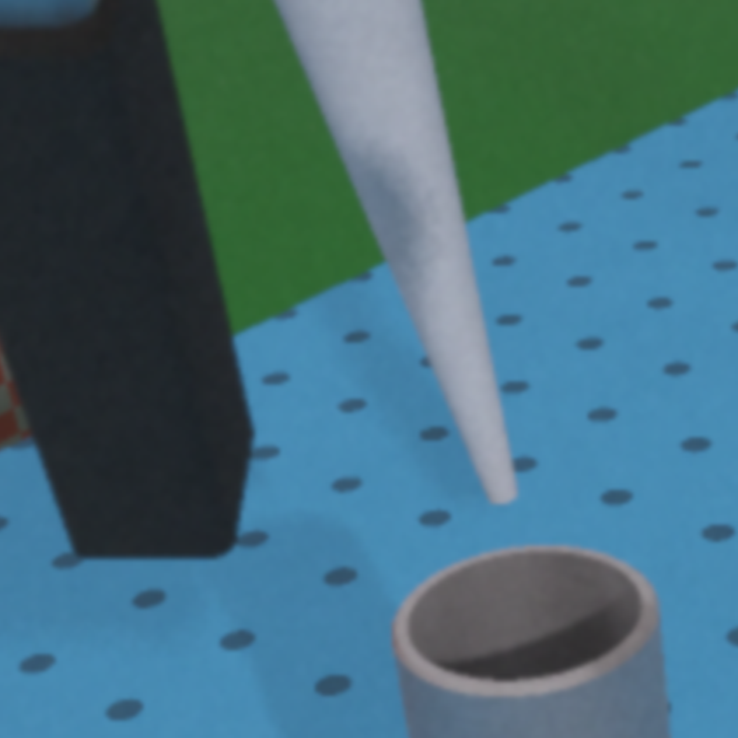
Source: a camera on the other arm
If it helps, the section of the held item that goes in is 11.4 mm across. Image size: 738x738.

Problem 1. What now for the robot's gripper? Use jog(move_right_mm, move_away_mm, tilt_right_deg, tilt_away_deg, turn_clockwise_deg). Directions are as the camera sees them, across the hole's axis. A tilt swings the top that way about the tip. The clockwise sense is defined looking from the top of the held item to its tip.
jog(0.5, -7.6, 8, 3, 0)
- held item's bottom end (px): (503, 495)
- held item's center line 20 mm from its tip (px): (430, 260)
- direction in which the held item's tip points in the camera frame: [0.21, 0.79, 0.57]
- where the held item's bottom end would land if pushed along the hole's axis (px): (511, 561)
